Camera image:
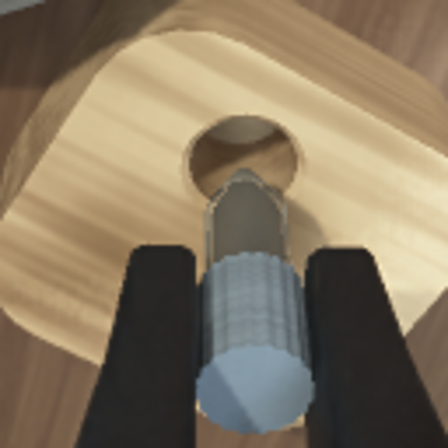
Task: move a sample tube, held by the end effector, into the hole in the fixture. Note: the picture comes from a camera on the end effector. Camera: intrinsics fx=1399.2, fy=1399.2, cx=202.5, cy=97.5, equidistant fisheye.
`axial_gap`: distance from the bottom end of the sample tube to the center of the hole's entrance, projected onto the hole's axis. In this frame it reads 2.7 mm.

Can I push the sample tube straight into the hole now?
Yes. It's lined up and straight, so guide it straight in.
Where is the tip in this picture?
(243, 175)
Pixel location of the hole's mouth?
(243, 169)
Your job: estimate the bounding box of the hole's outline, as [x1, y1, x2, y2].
[189, 122, 298, 213]
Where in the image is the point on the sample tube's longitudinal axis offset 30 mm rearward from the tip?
(253, 356)
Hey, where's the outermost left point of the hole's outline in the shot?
(189, 171)
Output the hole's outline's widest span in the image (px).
109 px
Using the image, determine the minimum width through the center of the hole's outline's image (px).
91 px
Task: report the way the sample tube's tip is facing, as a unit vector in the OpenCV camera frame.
[0.00, -0.49, 0.87]
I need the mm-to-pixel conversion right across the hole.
9.2
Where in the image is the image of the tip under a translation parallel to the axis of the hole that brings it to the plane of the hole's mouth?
(243, 162)
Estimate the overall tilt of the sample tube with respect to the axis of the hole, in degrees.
0 degrees
